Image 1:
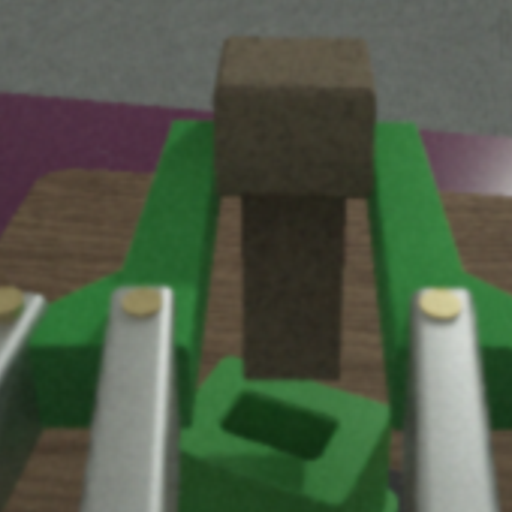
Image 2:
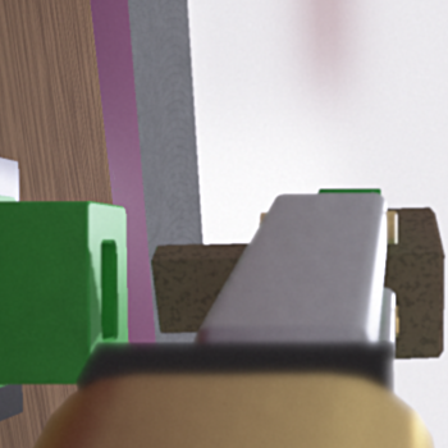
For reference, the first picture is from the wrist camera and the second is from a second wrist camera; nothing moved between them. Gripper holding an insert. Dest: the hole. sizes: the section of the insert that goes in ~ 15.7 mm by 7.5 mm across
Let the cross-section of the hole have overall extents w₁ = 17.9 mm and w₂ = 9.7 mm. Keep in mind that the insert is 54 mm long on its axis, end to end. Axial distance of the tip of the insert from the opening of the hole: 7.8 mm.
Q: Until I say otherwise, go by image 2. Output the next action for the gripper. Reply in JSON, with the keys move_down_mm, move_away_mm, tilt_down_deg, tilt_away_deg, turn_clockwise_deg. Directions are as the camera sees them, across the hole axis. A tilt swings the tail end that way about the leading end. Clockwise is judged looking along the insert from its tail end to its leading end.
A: {"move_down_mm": 0.2, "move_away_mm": -5.1, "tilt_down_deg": 2, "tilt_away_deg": -3, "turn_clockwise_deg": 24}

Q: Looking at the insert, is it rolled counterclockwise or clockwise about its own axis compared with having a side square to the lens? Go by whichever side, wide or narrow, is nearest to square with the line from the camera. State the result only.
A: Counterclockwise
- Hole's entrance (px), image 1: [278, 423]
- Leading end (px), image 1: [291, 368]
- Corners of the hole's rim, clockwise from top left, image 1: [243, 389], [339, 421], [316, 460], [216, 426]
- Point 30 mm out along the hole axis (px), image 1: [278, 275]
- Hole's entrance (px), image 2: [109, 290]
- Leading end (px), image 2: [158, 289]
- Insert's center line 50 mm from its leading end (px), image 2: [418, 281]
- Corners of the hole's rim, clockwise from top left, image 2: [101, 242], [116, 243], [117, 336], [102, 341]
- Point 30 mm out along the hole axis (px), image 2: [270, 290]
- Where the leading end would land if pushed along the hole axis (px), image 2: [117, 289]
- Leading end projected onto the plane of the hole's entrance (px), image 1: [291, 403]
